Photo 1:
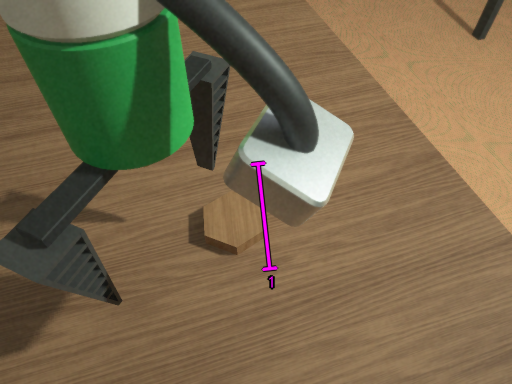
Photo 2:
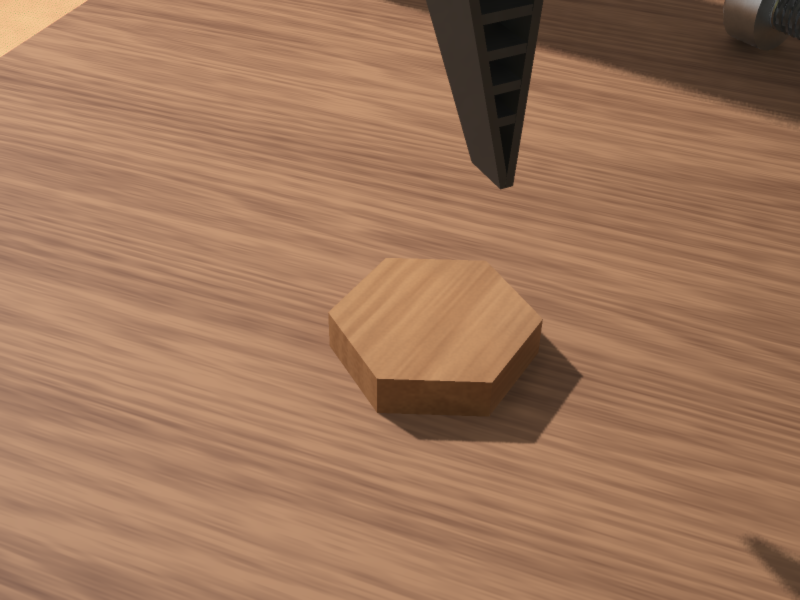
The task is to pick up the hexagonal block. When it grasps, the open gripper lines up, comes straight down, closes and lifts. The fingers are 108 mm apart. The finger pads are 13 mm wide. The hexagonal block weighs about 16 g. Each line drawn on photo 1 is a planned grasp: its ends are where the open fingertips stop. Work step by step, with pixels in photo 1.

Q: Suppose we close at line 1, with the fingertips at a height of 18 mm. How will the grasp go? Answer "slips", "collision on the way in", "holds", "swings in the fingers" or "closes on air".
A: Open fingertips: (258, 163) and (269, 268)
Way in: clear.
Between the pads: nothing. They close 5 mm short of it.
Answer: closes on air
